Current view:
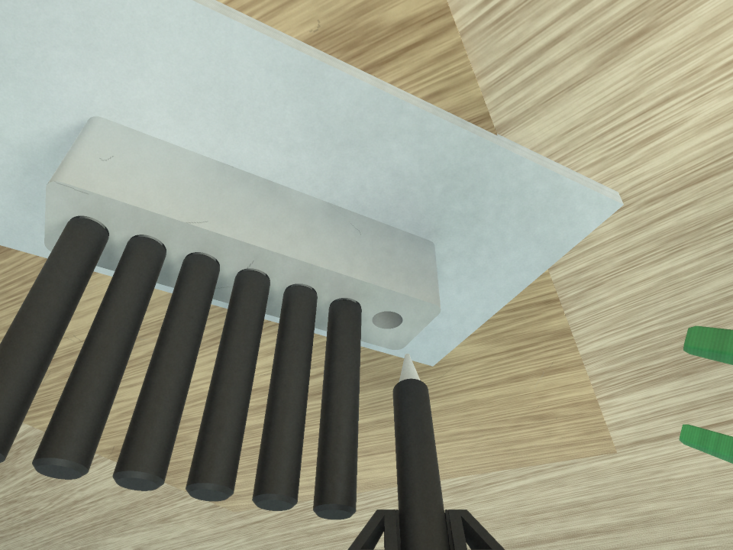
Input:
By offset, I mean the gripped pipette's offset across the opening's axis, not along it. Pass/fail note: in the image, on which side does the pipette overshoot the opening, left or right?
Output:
Right
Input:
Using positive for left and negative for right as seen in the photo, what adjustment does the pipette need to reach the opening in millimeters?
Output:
+6.1 mm
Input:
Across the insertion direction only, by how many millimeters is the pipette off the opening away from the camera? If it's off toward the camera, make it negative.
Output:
+3.9 mm
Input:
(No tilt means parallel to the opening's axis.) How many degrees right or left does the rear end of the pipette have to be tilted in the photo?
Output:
2° left.
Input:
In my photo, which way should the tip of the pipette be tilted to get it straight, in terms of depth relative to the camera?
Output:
Toward the camera
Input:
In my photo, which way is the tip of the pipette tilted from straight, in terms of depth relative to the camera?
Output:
Away from the camera
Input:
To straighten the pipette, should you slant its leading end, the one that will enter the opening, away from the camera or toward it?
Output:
toward
